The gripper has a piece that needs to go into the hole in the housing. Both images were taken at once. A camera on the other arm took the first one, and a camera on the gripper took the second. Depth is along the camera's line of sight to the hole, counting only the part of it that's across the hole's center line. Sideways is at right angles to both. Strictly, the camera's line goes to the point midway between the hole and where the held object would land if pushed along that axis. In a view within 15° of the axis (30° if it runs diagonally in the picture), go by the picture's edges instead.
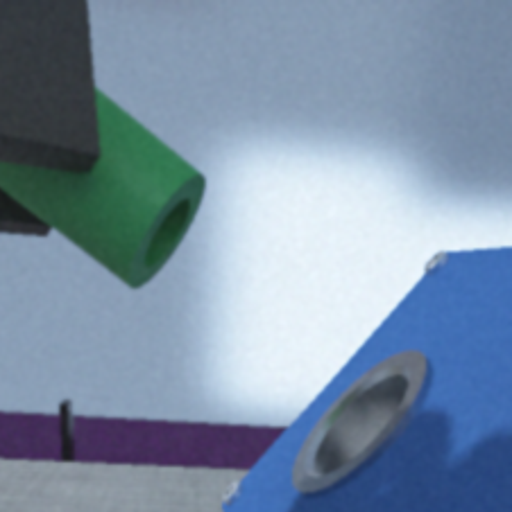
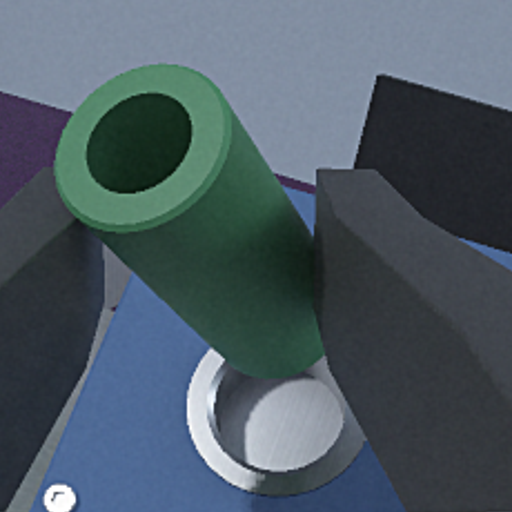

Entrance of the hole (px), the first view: [354, 420]
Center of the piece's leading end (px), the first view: [167, 233]
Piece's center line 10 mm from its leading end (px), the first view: [117, 193]
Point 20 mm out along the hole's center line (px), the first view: [281, 350]
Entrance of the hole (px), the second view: [279, 404]
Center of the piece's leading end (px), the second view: [276, 311]
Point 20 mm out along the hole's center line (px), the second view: [275, 371]
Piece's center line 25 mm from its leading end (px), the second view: [221, 244]
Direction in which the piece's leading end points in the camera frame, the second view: [0.33, 0.41, 0.85]
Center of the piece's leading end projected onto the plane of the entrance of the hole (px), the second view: [284, 401]
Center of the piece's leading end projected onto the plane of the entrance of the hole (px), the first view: [358, 417]

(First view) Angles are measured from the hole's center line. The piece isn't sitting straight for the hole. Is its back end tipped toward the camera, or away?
Away

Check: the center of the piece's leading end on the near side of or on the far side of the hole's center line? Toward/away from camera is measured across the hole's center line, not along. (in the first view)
Near side

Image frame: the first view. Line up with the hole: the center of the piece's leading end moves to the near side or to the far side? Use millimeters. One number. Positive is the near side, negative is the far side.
-1

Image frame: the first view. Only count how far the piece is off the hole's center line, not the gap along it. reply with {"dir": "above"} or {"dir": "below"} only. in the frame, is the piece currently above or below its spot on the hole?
{"dir": "above"}

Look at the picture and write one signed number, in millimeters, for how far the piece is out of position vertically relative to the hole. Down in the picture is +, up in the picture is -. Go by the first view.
-1 mm

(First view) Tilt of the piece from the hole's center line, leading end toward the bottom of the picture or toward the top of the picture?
Up

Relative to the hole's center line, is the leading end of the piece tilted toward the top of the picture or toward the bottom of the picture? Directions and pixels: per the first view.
Up

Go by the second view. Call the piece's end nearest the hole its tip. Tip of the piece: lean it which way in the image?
Left

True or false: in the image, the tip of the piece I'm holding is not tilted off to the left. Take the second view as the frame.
True
